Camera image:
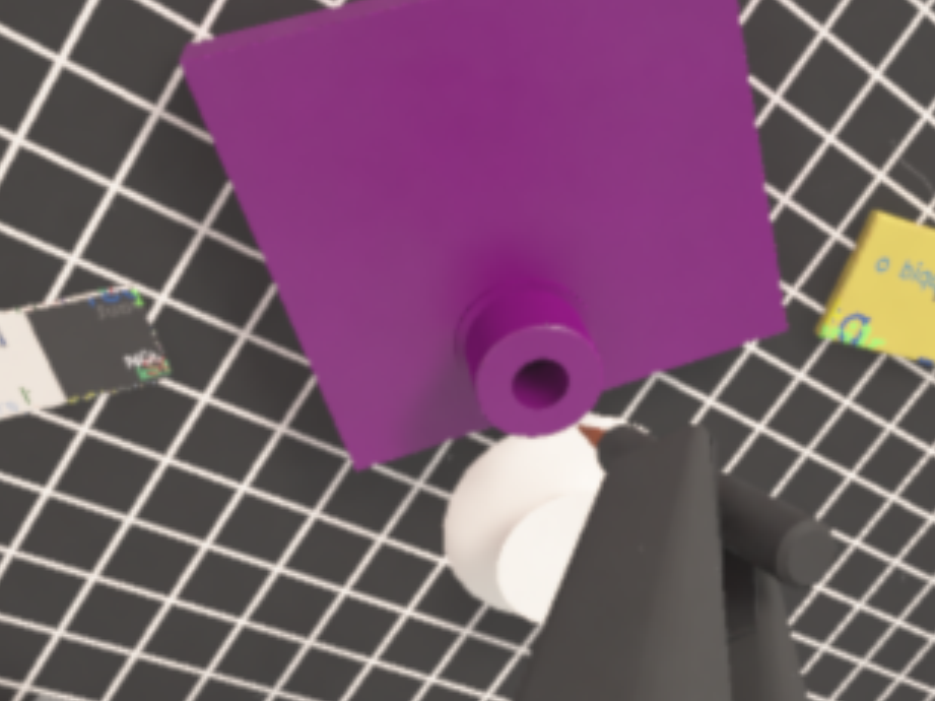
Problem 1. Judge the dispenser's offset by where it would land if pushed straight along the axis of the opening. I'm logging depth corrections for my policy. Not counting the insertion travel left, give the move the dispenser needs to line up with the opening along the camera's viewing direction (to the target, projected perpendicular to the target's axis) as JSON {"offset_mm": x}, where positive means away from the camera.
{"offset_mm": 2}
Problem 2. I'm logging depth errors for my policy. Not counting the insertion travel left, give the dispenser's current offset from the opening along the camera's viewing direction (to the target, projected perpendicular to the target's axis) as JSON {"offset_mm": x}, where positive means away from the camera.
{"offset_mm": -2}
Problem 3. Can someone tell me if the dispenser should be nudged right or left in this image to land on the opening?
It should be nudged left.
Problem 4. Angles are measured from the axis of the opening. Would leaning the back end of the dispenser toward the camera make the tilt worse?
Yes
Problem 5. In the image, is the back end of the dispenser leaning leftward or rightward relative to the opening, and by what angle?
Rightward, 17°
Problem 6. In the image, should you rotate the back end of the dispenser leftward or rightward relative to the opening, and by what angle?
Leftward, 17°
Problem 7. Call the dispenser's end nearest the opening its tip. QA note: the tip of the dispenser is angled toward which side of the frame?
Left
